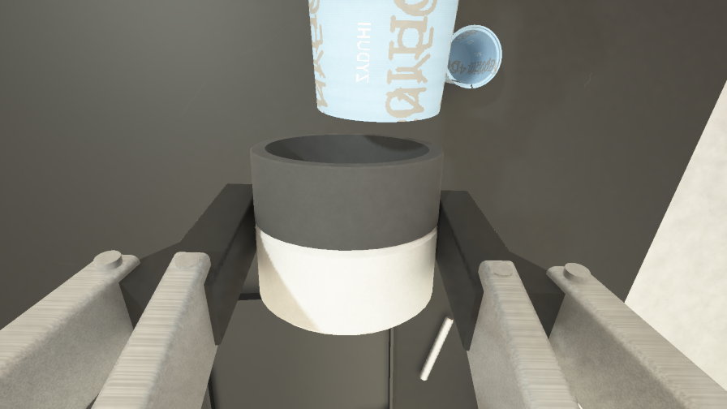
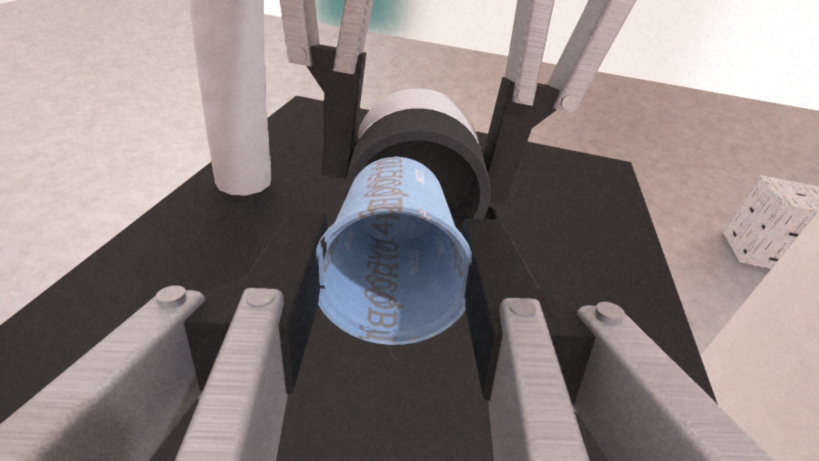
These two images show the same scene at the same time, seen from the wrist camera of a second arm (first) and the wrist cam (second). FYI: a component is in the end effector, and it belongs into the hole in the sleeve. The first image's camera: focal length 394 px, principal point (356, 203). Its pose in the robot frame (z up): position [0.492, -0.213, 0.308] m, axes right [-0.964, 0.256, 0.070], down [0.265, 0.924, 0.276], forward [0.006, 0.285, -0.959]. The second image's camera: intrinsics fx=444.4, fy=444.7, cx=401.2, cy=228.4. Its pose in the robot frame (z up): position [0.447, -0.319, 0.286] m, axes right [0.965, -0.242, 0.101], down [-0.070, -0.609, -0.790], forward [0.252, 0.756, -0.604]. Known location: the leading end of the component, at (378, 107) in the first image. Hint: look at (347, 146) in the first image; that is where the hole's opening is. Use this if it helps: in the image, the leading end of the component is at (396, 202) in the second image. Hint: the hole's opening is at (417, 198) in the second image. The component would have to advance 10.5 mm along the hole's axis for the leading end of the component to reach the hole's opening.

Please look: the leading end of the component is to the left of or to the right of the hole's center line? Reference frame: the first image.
Right
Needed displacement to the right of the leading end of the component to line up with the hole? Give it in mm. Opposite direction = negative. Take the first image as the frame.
-7.7
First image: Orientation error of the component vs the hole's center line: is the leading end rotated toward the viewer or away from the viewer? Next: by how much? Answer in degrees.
7° away
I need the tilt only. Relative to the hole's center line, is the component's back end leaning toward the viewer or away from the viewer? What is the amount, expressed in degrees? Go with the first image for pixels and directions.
7° toward
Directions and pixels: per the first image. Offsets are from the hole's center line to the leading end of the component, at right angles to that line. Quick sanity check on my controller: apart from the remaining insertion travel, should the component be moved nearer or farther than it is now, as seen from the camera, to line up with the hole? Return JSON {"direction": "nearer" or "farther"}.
{"direction": "farther"}
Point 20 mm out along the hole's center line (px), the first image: (347, 66)
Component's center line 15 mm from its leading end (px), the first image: (380, 42)
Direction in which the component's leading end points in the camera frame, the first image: [-0.02, 0.90, 0.43]
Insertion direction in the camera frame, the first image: [-0.01, 0.95, 0.31]
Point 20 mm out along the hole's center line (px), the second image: (417, 232)
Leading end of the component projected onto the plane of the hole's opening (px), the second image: (397, 185)
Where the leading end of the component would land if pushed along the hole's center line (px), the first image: (376, 149)
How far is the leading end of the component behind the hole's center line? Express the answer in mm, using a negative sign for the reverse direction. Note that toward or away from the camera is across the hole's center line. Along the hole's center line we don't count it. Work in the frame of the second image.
-4.8
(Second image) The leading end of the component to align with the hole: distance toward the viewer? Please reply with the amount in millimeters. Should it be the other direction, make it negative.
-4.8
